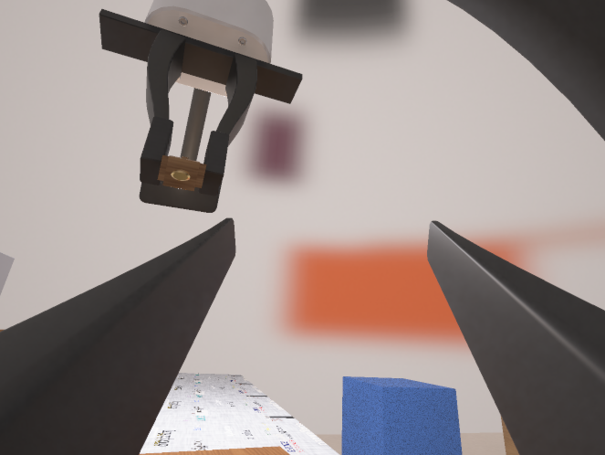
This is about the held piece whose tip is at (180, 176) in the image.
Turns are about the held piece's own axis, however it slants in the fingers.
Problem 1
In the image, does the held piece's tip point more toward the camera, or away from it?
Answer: Toward
